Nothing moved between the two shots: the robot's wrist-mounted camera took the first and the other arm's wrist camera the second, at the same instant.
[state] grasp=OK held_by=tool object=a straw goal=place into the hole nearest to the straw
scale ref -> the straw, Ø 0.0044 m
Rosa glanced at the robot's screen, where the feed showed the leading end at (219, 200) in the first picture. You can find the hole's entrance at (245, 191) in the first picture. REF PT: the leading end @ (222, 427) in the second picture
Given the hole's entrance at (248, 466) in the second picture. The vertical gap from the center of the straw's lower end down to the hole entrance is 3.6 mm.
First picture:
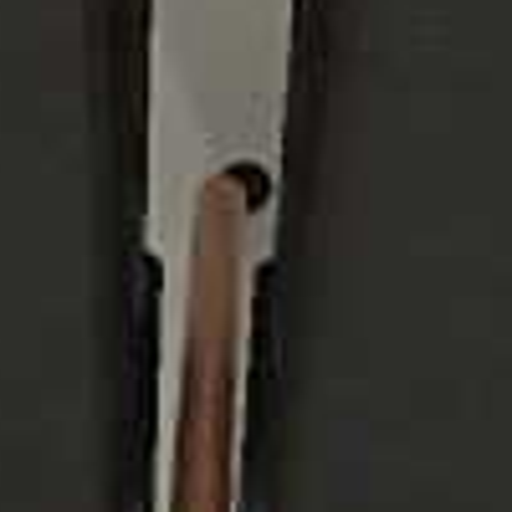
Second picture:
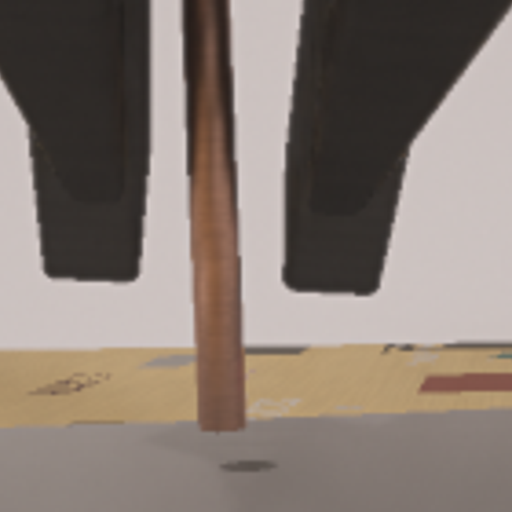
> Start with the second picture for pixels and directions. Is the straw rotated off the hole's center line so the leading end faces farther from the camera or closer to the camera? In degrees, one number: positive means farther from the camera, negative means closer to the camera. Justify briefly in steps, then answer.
If it were straight, the straw would be seen about 81° from end-on
It's seen about 78° from end-on
Its tail end leans 81 - 78 = 3° closer to the camera, so its leading end points farther from the camera
Answer: 3

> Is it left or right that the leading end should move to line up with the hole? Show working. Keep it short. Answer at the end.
Leading end at (222, 427), hole at (248, 466)
Gap along the axis ≈ 3.6 mm
Pushed straight in, it lands at (224, 466)
Its miss has a component of 24.3 px left
Scale that way ≈ 11.03 px/mm
Offset = 24.3 / 11.03 = 2.2 mm
Answer: Right
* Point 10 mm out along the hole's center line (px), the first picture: (244, 233)
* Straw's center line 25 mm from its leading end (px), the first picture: (211, 329)
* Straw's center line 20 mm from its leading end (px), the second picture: (213, 205)
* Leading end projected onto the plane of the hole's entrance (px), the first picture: (220, 185)
